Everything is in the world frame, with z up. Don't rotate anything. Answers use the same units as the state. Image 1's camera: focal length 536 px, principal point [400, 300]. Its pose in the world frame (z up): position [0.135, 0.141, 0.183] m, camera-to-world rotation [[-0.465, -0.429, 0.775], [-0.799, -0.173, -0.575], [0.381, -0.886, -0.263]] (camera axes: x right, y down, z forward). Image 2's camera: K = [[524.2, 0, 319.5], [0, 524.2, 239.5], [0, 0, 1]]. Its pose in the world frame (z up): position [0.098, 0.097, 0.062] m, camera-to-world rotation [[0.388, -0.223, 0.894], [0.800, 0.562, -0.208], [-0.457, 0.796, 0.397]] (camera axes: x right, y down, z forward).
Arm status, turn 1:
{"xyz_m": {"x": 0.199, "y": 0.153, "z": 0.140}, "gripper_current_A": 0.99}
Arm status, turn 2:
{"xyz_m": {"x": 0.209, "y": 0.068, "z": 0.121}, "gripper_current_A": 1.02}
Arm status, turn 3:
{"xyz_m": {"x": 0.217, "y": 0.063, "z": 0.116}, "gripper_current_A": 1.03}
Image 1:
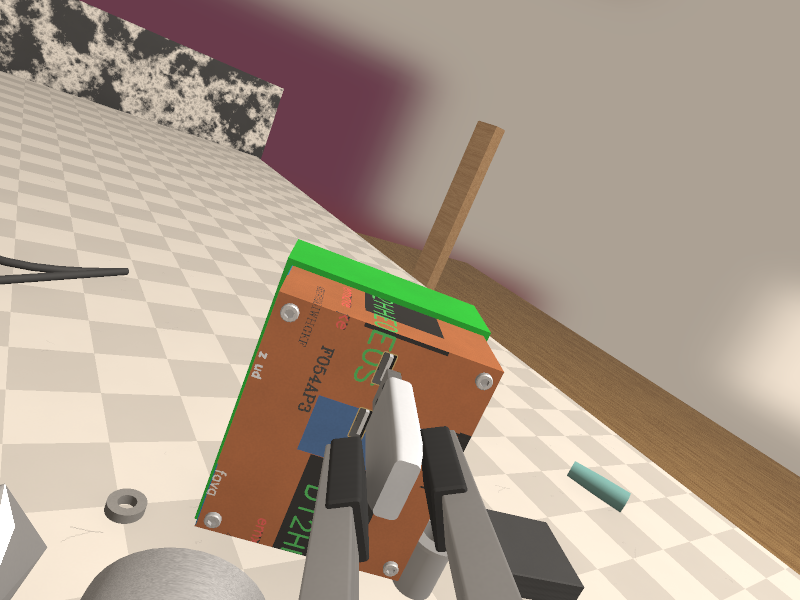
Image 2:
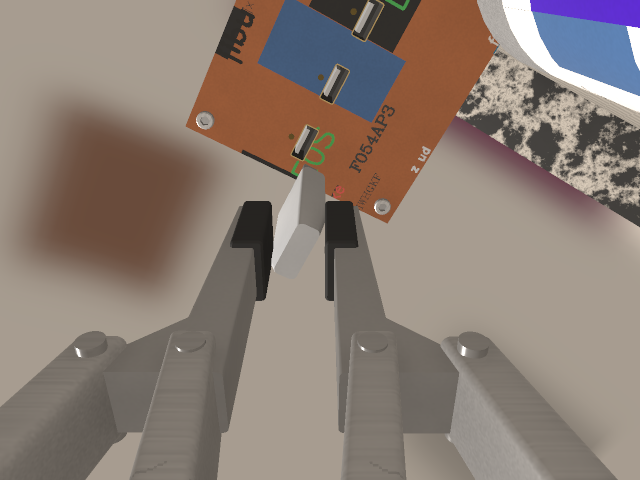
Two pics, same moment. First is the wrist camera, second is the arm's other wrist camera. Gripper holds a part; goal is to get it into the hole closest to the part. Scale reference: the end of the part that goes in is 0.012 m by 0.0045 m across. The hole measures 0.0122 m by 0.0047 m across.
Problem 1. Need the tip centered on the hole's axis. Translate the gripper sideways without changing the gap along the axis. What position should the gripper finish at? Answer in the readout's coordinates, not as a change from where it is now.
{"x": 0.216, "y": 0.061, "z": 0.111}
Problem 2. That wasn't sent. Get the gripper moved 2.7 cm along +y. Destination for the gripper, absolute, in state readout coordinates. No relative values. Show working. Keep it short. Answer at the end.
Now at {"x": 0.217, "y": 0.063, "z": 0.116}
Move by {"x": 0.000, "y": 0.027, "z": 0.000}
x: 0.217 + 0.000 = 0.217
y: 0.063 + 0.027 = 0.090
z: 0.116 + 0.000 = 0.116
Answer: {"x": 0.217, "y": 0.090, "z": 0.116}
